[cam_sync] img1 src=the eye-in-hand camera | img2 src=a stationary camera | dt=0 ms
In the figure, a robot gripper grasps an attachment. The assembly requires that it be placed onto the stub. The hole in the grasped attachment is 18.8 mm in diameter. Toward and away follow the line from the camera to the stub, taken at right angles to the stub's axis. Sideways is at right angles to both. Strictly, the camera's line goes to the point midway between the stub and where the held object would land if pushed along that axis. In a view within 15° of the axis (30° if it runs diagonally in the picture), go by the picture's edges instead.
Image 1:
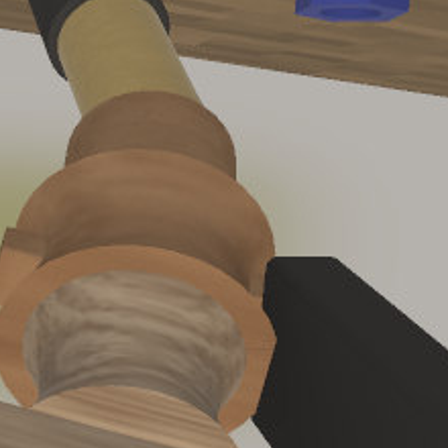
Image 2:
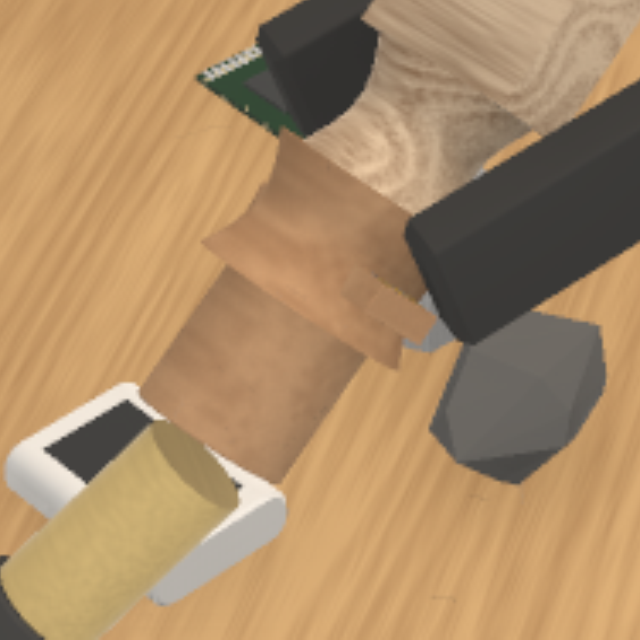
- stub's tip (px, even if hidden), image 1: x=155, y=144
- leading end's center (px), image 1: x=149, y=160
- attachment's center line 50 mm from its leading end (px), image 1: x=128, y=394
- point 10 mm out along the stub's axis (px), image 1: x=172, y=184
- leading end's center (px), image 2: x=208, y=438
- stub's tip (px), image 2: x=195, y=464
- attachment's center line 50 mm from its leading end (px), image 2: x=406, y=152
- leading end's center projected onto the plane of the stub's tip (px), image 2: x=190, y=456
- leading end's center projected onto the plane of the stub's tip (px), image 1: x=143, y=146
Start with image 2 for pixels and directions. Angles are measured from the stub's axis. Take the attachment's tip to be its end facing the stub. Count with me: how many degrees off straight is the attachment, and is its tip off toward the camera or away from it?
12.4 degrees, toward the camera.
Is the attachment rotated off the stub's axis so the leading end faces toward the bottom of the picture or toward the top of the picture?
down
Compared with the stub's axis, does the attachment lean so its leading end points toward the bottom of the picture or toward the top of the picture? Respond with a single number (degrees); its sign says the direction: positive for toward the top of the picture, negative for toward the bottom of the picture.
-12.3
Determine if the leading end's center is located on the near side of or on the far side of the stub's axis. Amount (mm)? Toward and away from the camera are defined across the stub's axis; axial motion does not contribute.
far side, 0.9 mm
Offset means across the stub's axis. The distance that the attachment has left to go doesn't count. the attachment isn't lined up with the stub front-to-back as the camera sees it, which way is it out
back, away from the camera
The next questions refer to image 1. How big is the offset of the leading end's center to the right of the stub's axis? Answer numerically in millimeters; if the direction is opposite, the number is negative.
-1.6
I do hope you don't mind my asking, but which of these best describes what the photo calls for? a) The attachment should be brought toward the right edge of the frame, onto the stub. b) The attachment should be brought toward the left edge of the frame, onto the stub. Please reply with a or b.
a
